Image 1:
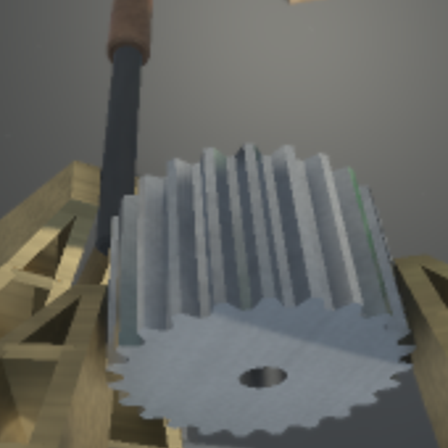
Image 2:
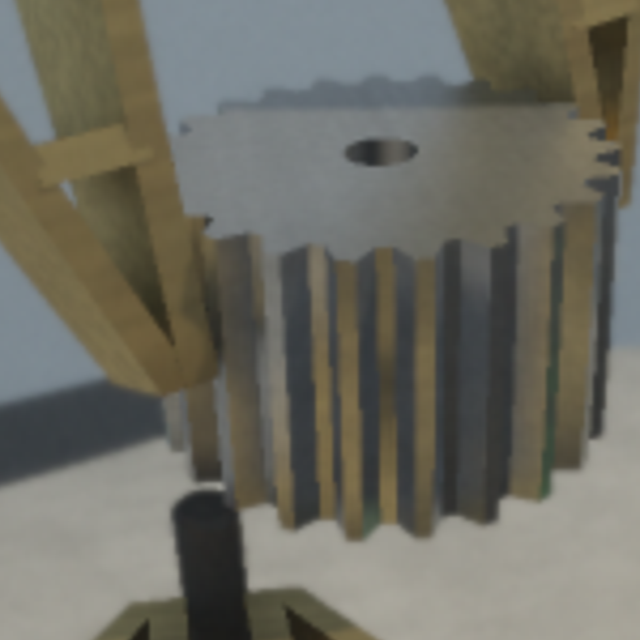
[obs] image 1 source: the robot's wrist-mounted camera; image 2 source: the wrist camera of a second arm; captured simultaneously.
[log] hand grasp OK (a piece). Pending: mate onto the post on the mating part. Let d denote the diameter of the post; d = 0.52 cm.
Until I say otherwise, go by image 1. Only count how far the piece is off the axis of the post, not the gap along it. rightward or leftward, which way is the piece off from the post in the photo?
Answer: rightward

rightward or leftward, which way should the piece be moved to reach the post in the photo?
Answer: leftward

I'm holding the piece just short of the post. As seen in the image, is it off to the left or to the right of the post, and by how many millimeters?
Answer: To the right, 17.9 mm

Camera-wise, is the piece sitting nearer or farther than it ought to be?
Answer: nearer

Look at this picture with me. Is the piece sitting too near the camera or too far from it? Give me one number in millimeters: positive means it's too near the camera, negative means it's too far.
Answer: +4.2 mm
